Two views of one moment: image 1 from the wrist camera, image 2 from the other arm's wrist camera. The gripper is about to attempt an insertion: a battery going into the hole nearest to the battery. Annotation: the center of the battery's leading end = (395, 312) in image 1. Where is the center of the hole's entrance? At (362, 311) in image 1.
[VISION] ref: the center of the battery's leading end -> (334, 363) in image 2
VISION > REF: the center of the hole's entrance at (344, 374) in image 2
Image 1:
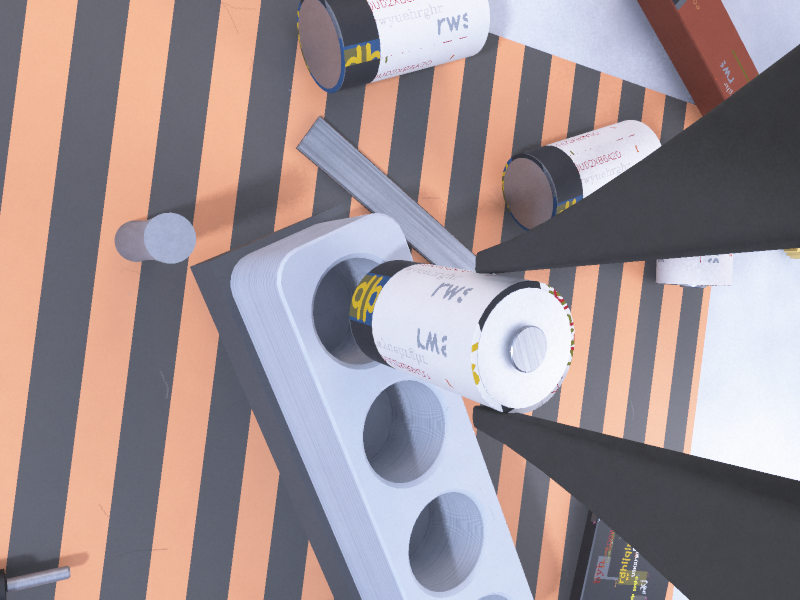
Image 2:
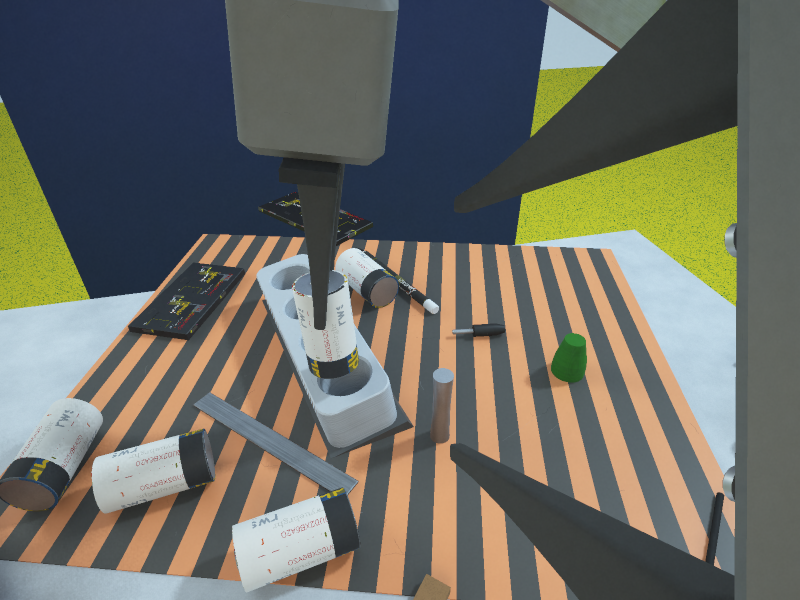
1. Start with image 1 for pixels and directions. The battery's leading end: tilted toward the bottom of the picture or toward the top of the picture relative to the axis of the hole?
Up
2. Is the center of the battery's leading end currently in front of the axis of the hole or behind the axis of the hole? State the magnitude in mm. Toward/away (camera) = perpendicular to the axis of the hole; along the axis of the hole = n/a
Behind, 4.6 mm
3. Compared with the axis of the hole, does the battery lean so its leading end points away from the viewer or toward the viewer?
Away
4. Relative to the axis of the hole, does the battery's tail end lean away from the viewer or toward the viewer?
Toward
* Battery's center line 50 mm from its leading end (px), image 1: (497, 340)
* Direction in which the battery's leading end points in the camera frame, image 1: [-0.53, -0.13, 0.84]
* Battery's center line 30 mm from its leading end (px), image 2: (327, 325)
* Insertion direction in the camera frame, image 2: [0.14, 0.77, 0.63]
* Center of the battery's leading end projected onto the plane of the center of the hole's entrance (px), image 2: (337, 374)
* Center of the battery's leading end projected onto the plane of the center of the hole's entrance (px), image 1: (374, 311)
